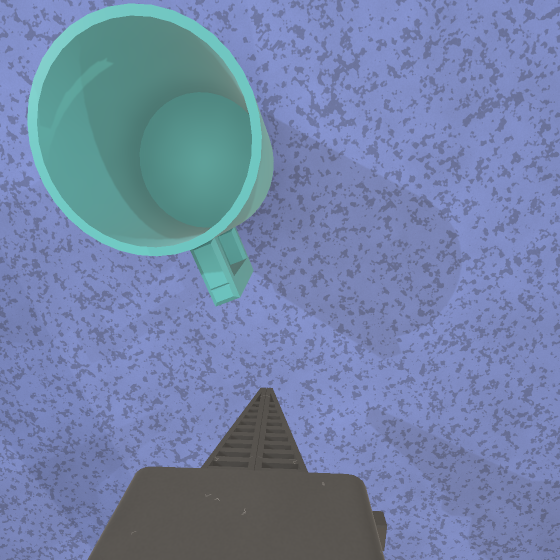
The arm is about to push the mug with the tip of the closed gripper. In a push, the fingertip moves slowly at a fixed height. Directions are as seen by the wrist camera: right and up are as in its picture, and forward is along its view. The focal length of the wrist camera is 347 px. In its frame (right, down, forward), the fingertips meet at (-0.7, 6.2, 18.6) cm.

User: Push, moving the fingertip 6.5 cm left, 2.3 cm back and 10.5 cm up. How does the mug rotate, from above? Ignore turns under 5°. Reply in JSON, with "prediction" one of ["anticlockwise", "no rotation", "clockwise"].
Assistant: {"prediction": "clockwise"}

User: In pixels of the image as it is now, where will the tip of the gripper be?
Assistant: (126, 189)

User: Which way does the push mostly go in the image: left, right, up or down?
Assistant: up

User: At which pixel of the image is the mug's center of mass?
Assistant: (191, 167)

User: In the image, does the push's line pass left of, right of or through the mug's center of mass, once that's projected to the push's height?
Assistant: Left of it
